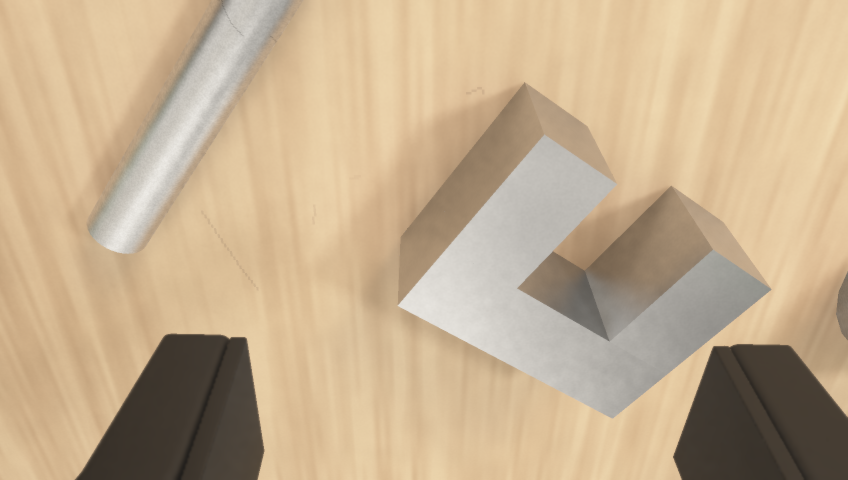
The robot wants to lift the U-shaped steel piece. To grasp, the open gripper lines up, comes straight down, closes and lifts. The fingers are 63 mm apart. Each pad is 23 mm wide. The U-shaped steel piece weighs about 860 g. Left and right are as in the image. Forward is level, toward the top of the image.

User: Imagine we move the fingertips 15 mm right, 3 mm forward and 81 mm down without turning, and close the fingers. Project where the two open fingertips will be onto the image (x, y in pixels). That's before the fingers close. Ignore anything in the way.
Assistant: (385, 137) and (643, 143)

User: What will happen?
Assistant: It swings in the fingers, since they grip too far from its center of mass.

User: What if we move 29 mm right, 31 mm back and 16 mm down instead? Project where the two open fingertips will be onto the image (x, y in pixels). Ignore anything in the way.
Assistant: (449, 447) and (777, 452)
